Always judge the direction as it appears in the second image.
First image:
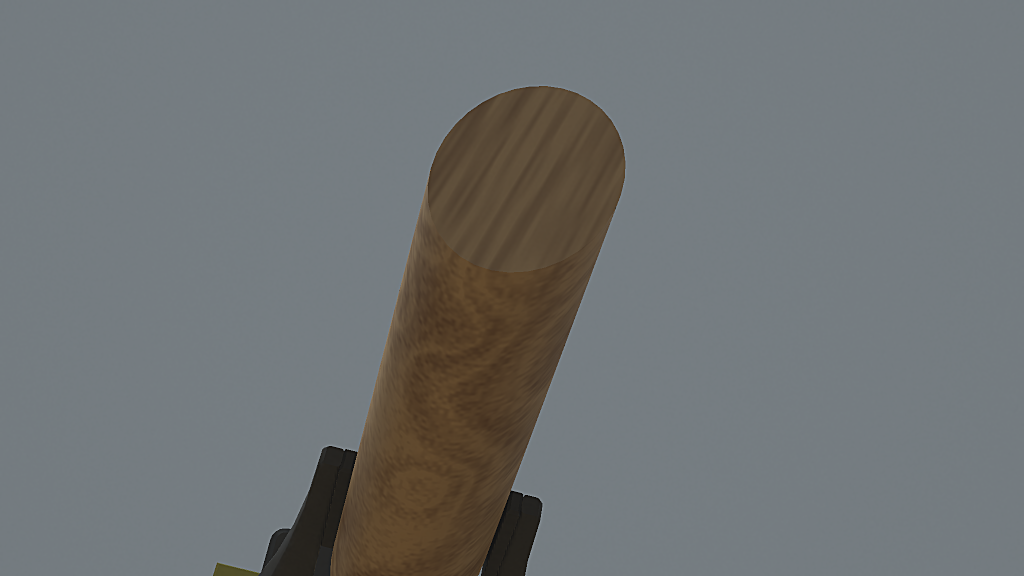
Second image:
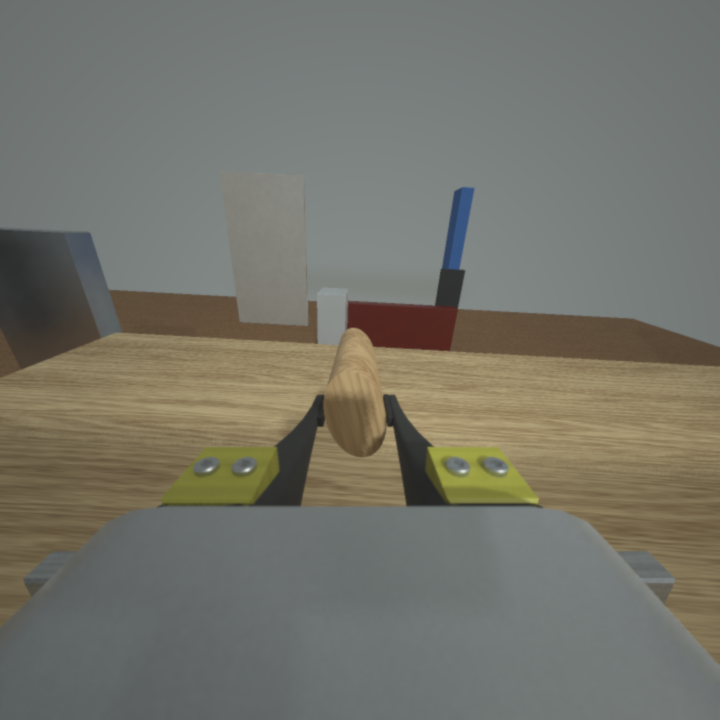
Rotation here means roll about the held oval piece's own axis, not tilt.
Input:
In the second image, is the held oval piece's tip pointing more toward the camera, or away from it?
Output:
Away
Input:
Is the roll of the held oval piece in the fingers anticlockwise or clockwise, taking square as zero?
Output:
Anticlockwise
